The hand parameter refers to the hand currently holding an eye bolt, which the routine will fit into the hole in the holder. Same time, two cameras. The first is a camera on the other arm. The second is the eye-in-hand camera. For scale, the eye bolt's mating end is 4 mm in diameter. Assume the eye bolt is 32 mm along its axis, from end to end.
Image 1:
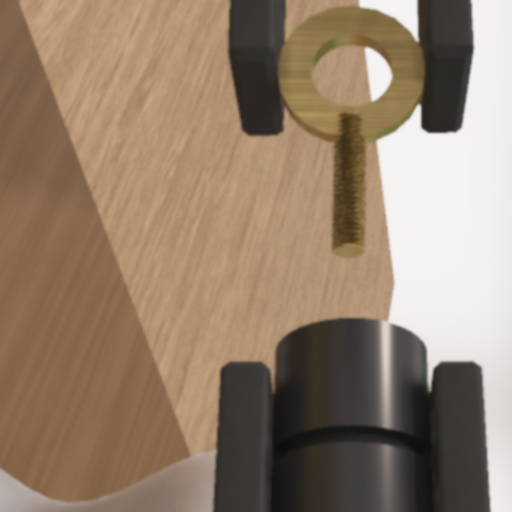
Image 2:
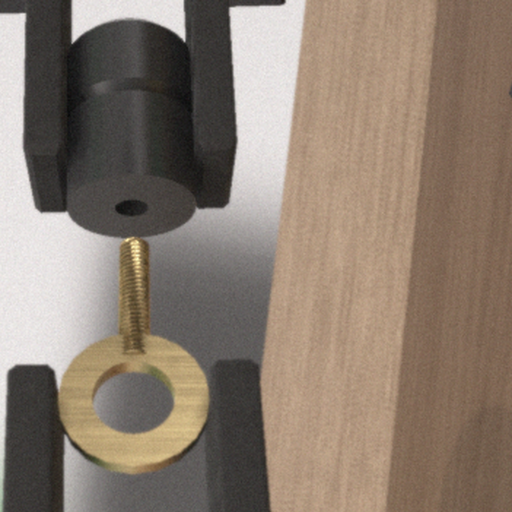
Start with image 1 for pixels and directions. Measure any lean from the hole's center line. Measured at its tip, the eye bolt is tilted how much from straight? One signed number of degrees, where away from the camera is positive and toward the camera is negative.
+10.5°

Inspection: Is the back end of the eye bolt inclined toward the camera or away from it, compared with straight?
The back end is inclined 10.5° toward the camera.

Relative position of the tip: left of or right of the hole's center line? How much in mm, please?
Left, 0.3 mm

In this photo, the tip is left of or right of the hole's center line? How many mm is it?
Left, 0.3 mm

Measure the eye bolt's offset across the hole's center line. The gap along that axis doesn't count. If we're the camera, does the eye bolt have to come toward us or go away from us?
away from us

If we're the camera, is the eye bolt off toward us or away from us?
toward us
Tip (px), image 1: (348,252)
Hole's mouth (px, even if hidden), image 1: (351,355)
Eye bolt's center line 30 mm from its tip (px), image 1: (352,24)
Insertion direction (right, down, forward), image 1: [0.00, 0.90, -0.44]
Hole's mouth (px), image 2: (131,208)
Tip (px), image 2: (134,246)
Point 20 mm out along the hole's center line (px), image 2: (134,342)
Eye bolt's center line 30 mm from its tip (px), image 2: (133,455)
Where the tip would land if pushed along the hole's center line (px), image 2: (133,180)
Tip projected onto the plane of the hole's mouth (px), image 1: (348,324)
